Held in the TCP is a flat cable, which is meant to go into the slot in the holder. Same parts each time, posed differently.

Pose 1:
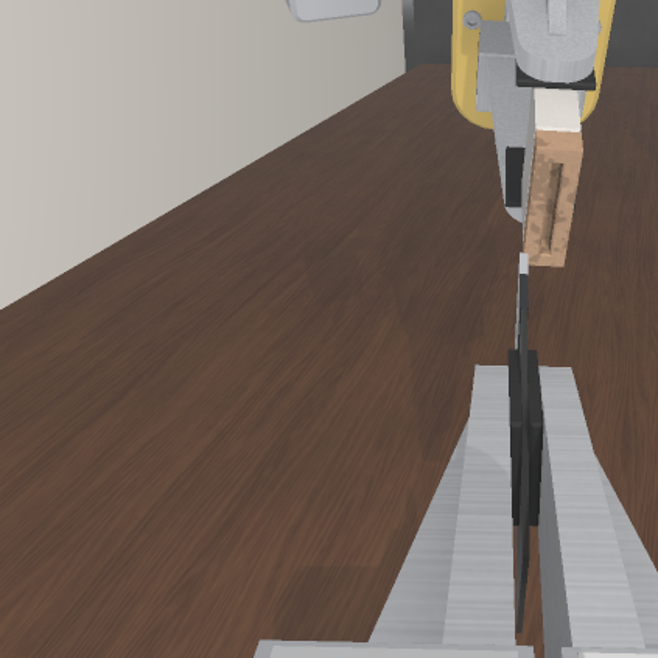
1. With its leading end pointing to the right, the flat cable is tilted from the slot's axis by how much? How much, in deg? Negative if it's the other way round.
0
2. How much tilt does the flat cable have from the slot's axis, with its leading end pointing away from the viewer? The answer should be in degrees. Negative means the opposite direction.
1
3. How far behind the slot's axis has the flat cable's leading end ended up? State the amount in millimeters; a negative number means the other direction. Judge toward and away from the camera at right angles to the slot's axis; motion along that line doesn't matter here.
-3.6
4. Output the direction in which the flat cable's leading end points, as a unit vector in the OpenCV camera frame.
[0.02, -0.71, 0.71]
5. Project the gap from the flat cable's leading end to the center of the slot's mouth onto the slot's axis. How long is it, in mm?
23.3 mm

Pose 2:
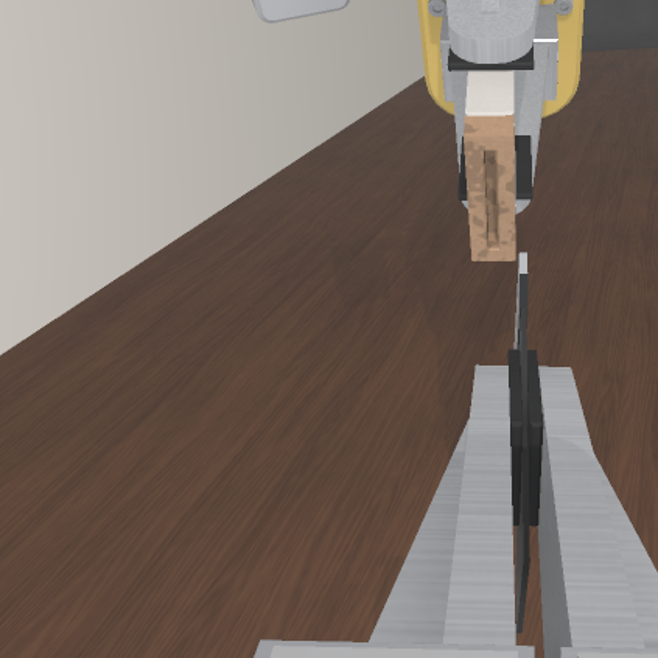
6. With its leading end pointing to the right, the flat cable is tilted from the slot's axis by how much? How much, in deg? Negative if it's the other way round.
0
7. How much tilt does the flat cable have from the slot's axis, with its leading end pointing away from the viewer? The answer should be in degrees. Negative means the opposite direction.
0
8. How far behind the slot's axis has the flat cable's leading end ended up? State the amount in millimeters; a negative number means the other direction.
3.4
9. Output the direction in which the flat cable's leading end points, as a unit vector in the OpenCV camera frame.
[0.02, -0.72, 0.69]
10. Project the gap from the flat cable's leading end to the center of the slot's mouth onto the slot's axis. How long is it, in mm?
17.2 mm

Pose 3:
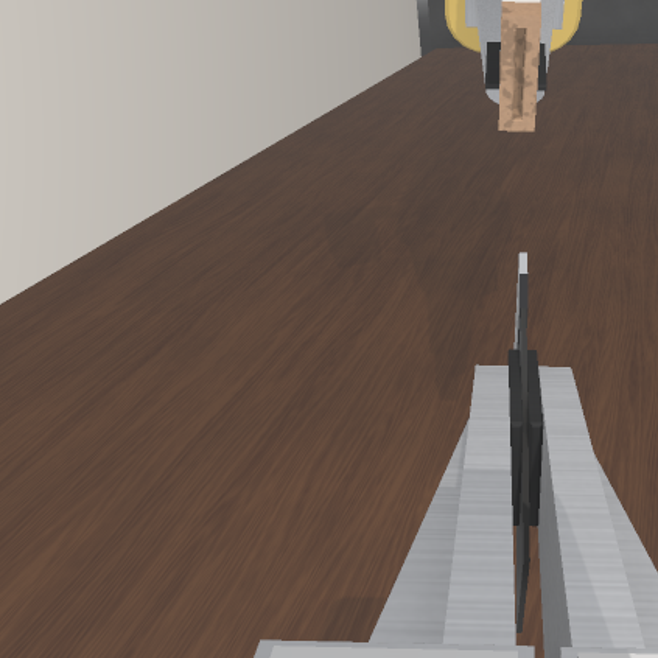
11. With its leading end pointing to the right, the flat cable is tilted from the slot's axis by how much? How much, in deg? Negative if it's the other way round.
0
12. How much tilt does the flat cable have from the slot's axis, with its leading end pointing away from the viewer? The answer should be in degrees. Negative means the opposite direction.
0
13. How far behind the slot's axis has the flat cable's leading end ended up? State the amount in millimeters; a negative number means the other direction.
0.0
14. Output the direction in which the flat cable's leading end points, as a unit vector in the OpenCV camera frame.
[0.02, -0.72, 0.69]
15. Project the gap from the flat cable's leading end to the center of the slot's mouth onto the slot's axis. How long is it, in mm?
57.9 mm

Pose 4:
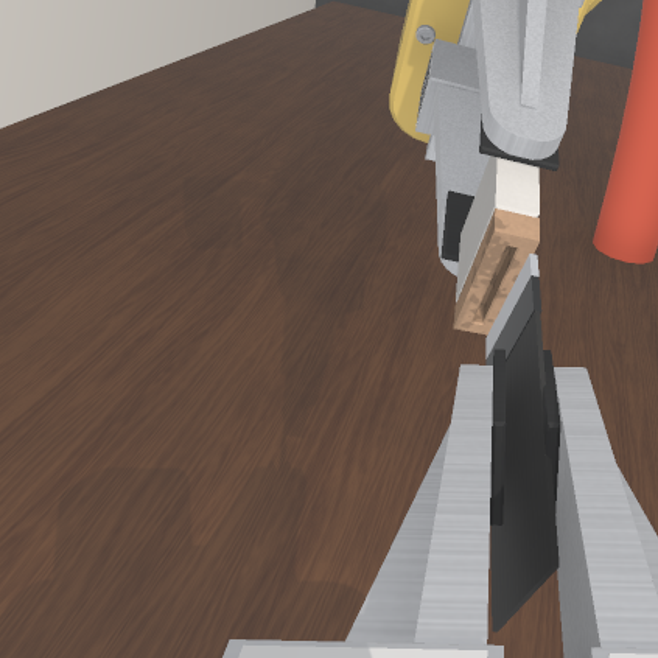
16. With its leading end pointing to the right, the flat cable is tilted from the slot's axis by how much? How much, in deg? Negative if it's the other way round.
-3
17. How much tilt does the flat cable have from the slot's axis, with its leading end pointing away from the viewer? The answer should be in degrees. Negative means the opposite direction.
1
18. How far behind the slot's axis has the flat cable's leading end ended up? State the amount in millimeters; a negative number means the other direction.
-12.0
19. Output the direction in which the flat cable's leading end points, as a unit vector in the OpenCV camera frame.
[-0.02, -0.74, 0.68]
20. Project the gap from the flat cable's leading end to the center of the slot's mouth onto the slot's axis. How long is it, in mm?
12.1 mm

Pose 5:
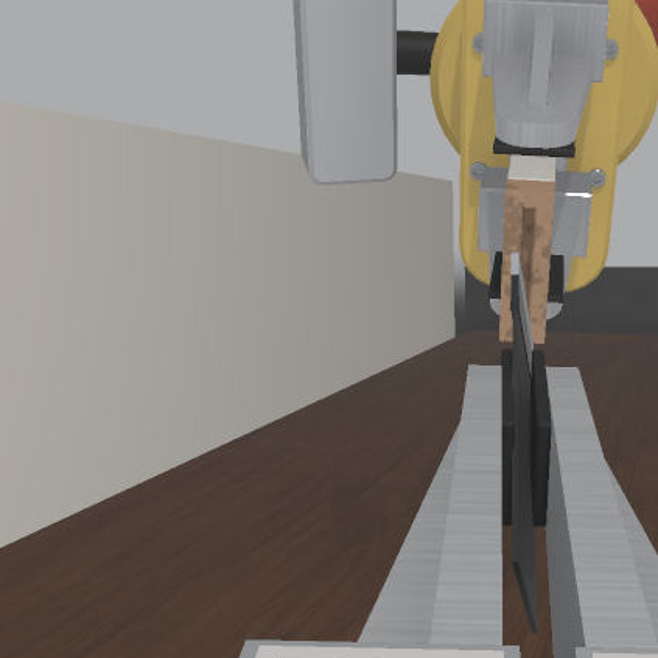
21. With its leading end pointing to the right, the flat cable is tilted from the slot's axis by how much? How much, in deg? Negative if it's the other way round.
-5
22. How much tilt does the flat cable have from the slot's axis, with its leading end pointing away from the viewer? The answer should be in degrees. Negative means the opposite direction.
-20
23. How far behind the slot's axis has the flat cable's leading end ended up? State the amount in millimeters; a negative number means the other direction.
0.2
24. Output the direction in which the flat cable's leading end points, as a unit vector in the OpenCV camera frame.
[0.02, -0.72, 0.69]
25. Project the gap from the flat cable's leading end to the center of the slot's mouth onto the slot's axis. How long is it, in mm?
9.4 mm

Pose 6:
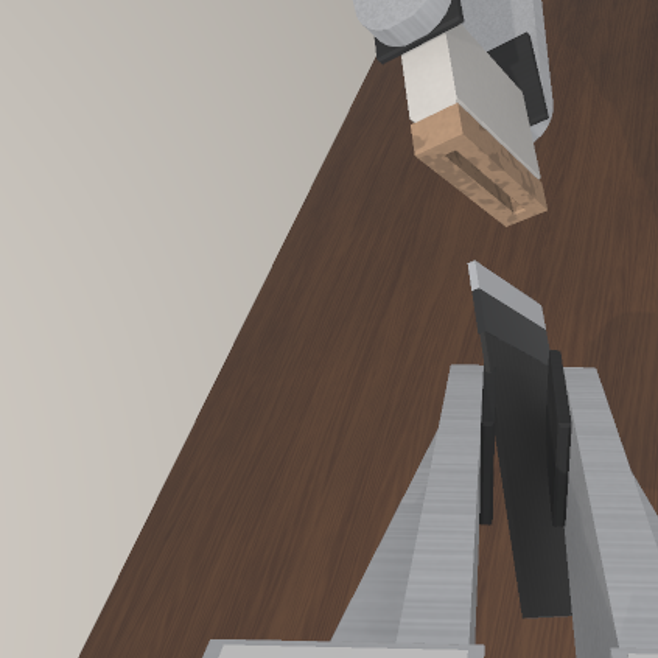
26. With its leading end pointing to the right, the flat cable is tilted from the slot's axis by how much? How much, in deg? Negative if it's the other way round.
0
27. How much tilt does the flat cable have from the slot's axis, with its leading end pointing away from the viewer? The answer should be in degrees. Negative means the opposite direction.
1
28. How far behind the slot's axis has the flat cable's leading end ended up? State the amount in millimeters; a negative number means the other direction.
4.1
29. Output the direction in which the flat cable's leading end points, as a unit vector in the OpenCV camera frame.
[-0.15, -0.88, 0.45]
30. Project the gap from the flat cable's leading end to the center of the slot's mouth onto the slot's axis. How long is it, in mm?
14.3 mm

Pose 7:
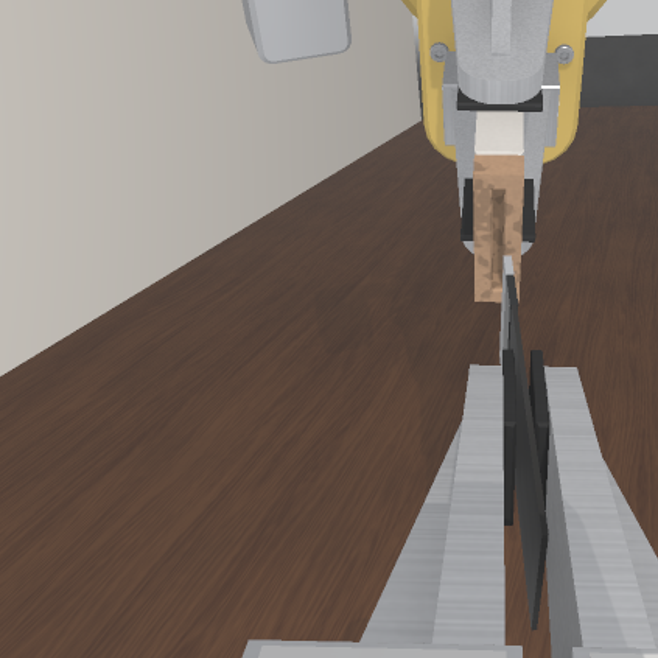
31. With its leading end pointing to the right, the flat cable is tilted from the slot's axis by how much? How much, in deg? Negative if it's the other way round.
-5
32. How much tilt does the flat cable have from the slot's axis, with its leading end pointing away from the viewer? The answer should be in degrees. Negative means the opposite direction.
2
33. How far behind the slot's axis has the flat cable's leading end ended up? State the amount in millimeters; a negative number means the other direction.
2.3
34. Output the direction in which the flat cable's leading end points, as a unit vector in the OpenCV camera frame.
[-0.08, -0.64, 0.76]
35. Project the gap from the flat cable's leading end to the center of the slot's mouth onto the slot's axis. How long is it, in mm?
11.8 mm

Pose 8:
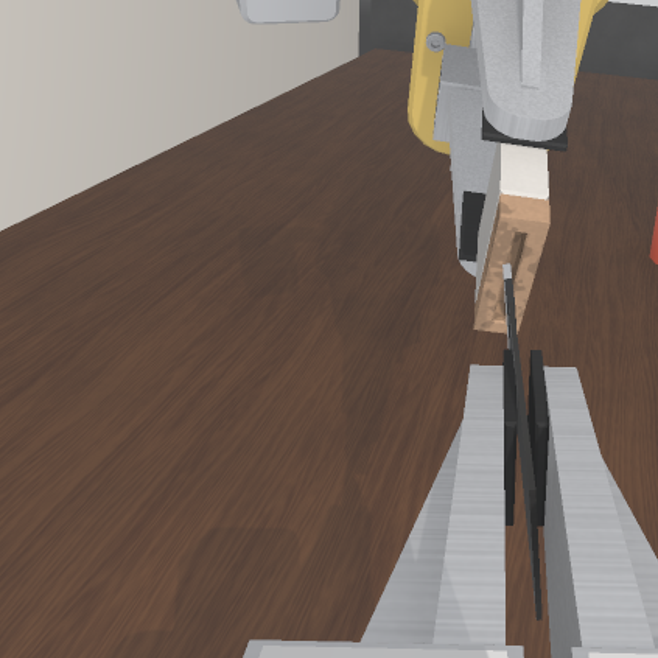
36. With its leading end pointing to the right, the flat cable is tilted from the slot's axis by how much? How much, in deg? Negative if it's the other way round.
-4
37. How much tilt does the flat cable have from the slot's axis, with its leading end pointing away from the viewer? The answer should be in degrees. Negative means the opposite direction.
16
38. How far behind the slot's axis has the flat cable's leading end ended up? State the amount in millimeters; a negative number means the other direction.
0.1
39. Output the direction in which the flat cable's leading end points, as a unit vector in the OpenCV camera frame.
[-0.05, -0.51, 0.86]
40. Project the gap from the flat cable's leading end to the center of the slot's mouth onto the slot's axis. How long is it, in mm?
8.2 mm
